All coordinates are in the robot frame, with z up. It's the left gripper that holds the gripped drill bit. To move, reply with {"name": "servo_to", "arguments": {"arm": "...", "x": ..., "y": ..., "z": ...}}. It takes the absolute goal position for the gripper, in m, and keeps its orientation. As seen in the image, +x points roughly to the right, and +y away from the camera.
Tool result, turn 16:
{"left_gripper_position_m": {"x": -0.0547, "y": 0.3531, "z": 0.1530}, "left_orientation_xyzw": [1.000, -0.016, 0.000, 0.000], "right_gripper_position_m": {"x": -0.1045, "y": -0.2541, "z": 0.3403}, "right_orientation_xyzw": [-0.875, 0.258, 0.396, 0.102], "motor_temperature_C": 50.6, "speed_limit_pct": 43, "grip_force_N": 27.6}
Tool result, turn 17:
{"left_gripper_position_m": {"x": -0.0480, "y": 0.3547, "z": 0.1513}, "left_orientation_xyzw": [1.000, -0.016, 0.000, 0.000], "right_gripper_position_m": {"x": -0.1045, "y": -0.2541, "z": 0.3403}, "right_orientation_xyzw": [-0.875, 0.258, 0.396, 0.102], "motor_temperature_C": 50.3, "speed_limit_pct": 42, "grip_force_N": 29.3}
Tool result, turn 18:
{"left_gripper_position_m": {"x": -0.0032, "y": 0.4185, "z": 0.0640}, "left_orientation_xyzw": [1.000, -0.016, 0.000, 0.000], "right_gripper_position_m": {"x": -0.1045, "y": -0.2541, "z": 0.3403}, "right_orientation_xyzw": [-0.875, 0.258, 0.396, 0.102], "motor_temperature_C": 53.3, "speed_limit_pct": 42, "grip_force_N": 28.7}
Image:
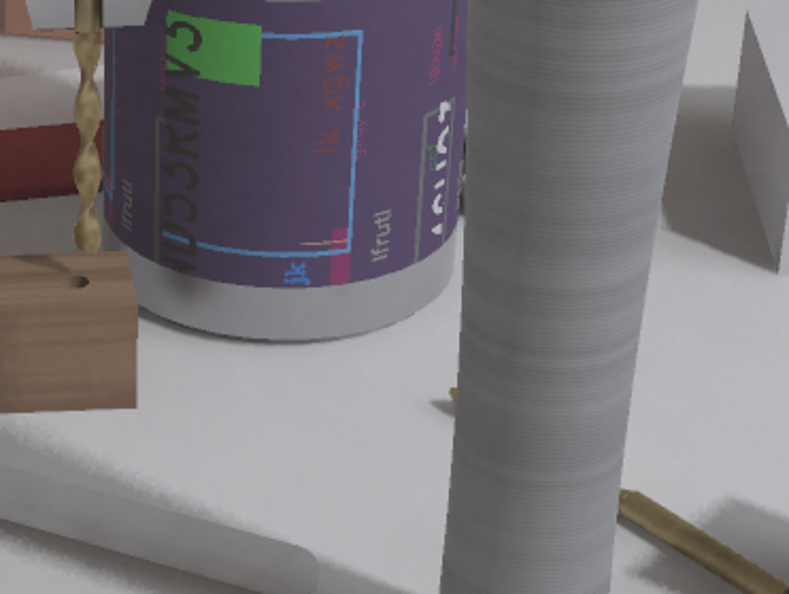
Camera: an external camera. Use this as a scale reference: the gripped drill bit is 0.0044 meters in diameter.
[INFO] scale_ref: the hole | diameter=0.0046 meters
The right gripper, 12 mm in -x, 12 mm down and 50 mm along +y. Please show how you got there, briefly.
Now at {"x": -0.1045, "y": -0.2541, "z": 0.3403}
Move by {"x": -0.0120, "y": 0.0500, "z": -0.0120}
x: -0.1045 - 0.0120 = -0.1165
y: -0.2541 + 0.0500 = -0.2041
z: 0.3403 - 0.0120 = 0.3283
Final answer: {"name": "servo_to", "arguments": {"arm": "right", "x": -0.1165, "y": -0.2041, "z": 0.3283}}
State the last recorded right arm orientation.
[-0.875, 0.258, 0.396, 0.102]
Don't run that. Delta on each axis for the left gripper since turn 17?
{"x": 0.0448, "y": 0.0638, "z": -0.0873}
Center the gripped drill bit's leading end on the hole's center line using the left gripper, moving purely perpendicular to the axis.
{"name": "servo_to", "arguments": {"arm": "left", "x": -0.0053, "y": 0.4173, "z": 0.0640}}
